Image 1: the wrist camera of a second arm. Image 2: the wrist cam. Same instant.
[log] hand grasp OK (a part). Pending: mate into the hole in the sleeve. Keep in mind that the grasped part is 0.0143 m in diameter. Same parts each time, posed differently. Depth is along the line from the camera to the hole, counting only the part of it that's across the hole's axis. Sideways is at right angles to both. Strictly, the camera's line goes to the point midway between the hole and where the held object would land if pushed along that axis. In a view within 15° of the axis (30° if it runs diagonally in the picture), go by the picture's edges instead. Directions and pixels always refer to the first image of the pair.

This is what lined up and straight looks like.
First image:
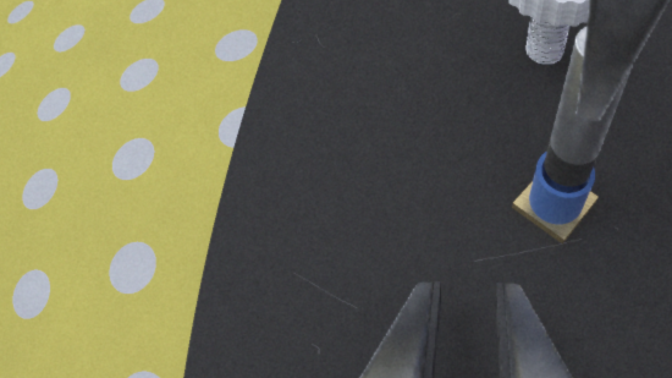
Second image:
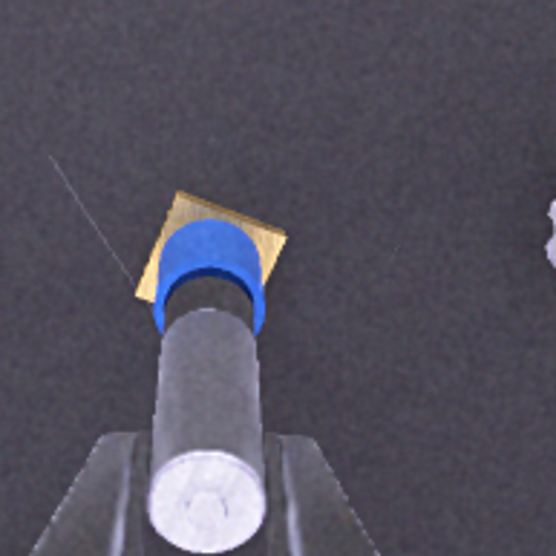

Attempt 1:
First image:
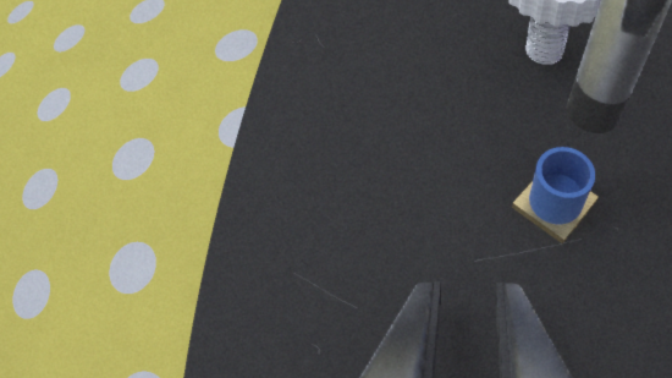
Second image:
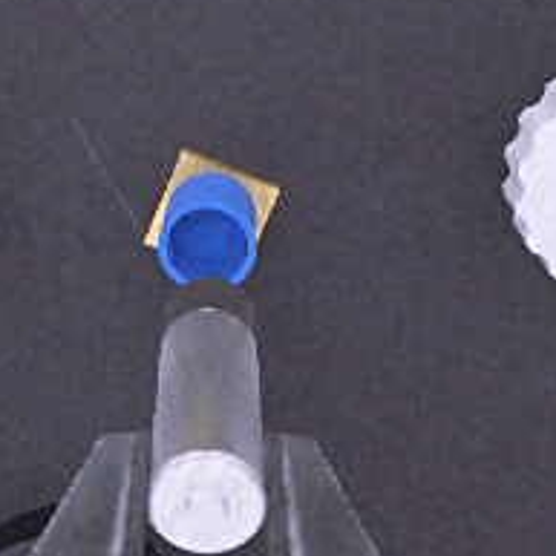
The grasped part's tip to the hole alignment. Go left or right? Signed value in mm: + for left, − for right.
+1.8

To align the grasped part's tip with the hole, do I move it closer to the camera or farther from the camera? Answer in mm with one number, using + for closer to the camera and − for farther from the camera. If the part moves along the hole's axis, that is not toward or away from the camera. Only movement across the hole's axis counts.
+1.8

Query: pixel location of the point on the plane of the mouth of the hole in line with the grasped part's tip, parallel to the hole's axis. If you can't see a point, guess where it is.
[573, 169]

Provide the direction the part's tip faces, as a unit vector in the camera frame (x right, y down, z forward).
[-0.08, 0.56, 0.83]

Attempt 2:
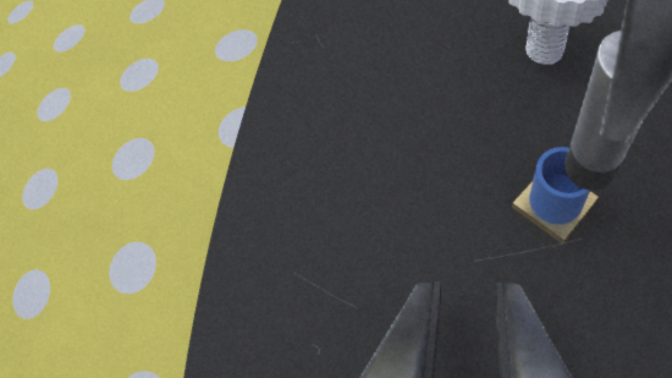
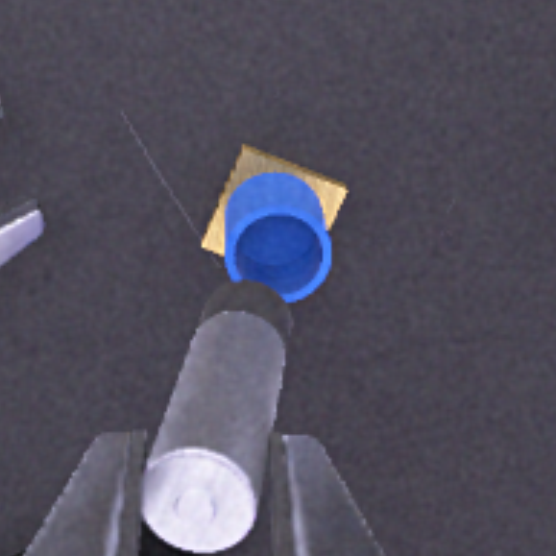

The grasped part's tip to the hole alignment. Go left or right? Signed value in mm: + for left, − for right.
+6.1

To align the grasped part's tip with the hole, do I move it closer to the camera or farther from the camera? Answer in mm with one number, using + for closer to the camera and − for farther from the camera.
-4.9

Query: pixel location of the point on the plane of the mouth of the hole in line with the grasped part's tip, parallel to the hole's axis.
[580, 191]

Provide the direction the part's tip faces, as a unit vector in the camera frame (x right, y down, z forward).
[0.03, 0.42, 0.91]

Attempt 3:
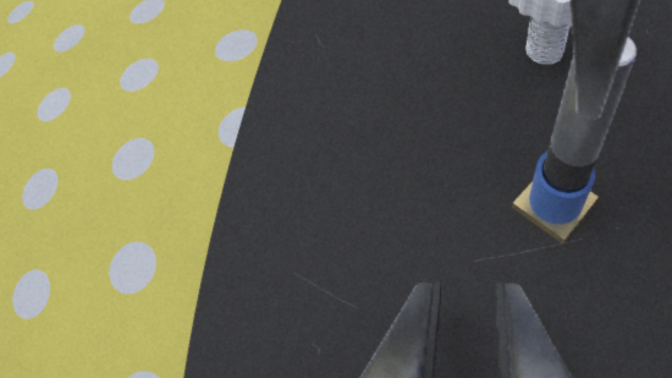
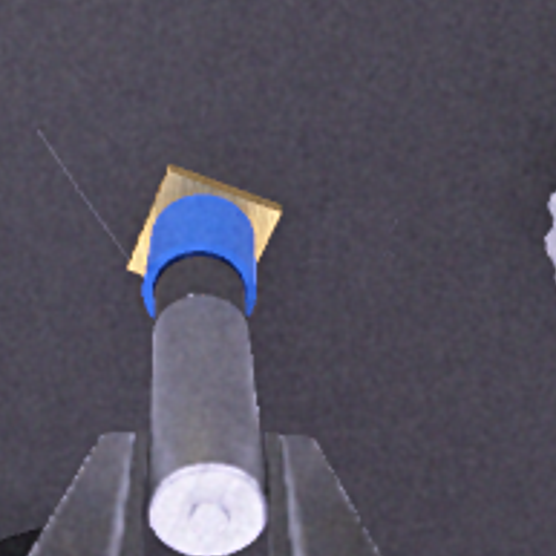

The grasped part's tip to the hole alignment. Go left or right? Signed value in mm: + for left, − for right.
+0.2

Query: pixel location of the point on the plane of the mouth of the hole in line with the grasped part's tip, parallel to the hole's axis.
[566, 171]

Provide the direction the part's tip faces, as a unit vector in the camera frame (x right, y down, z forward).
[-0.05, 0.58, 0.81]

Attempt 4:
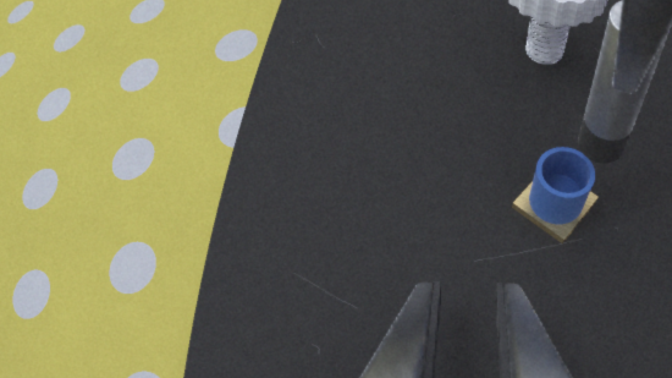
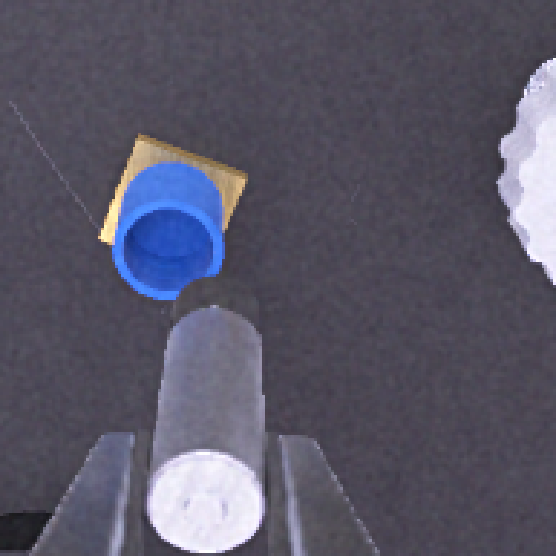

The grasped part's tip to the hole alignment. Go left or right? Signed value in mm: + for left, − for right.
+7.0

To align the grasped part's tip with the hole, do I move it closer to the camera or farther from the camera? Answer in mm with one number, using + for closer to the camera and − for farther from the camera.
+8.5

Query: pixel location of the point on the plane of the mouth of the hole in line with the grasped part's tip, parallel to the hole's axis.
[595, 158]

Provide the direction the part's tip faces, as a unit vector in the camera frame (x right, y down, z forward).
[0.01, 0.53, 0.85]
